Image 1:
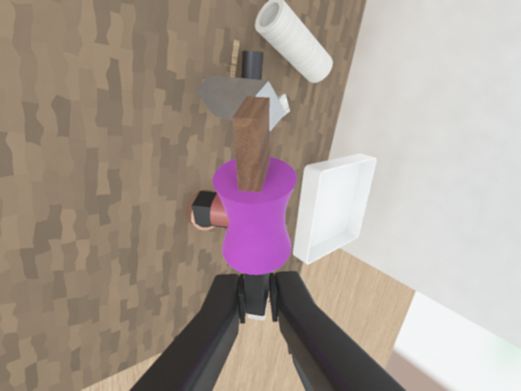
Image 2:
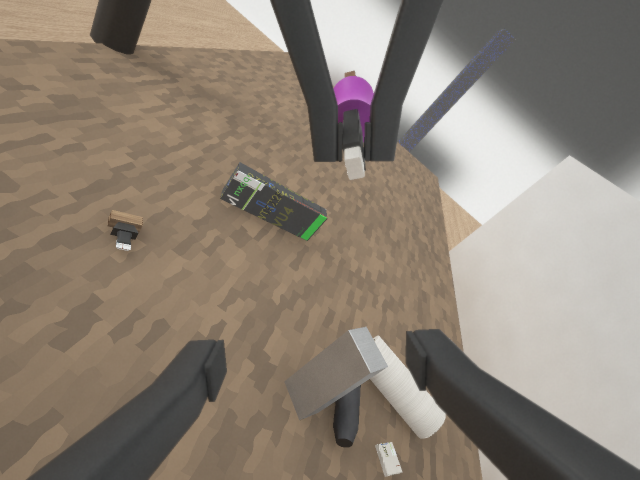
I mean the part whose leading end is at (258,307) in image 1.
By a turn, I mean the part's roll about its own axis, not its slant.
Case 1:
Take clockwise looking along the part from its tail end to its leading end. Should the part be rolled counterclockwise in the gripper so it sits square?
Yes

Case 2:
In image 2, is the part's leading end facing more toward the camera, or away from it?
Toward

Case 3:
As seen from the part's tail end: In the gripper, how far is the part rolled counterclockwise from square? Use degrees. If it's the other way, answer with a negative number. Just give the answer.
-12.6
